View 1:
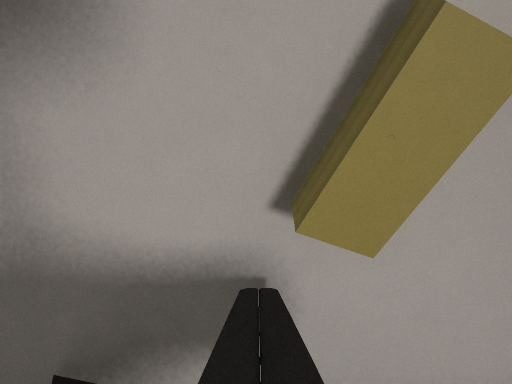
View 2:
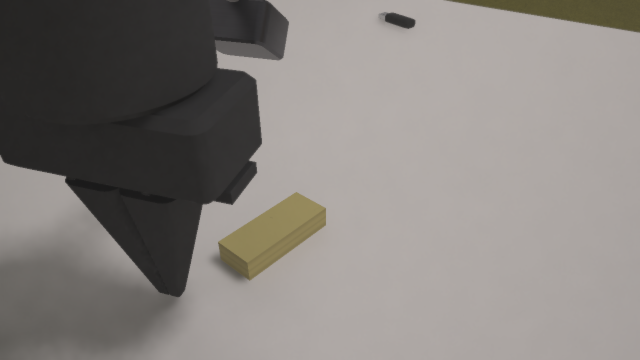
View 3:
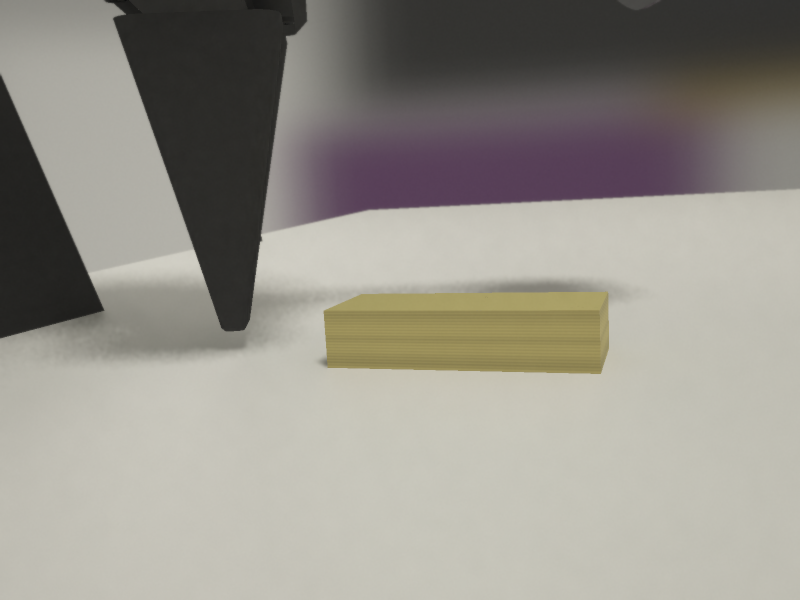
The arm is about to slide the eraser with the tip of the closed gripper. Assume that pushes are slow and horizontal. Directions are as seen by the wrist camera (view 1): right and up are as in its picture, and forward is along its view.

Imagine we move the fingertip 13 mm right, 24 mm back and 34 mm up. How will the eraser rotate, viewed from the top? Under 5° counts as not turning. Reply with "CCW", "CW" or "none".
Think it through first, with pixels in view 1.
The push goes from (258, 293) to (309, 184).
In view 1, it goes mostly up.
The center of mass is at (393, 142).
The push's line passes left of the center of mass.
Pushing up, left of the center of mass, turns it clockwise.
Answer: CW
